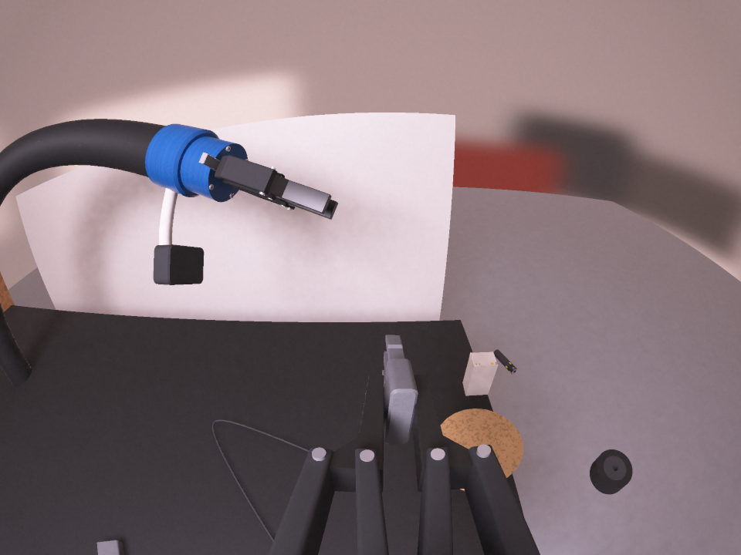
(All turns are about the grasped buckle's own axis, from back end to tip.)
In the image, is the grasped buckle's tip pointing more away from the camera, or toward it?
Away
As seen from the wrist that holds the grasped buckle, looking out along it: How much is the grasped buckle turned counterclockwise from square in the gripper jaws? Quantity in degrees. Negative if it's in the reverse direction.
-4
